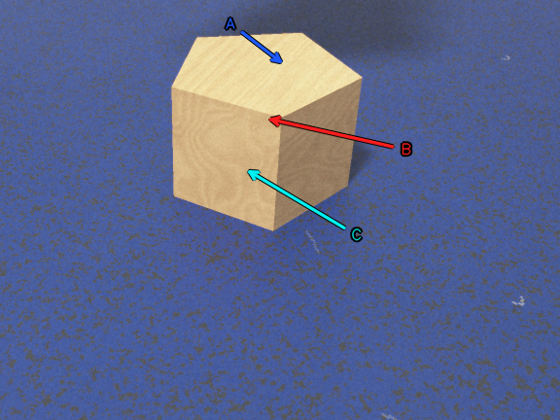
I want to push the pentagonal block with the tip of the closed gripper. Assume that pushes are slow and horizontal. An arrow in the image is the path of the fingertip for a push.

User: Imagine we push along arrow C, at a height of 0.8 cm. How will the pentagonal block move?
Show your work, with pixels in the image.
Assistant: The push goes from [344, 227] to [249, 171].
In the image, it goes mostly left.
The center of mass is at [259, 123]. Projected to the push's height, it's at [257, 156].
The push's line passes below the center of mass.
Pushing left, below the center of mass, turns it clockwise.
Answer: It slides, and turns clockwise by about 30° (seen from above).
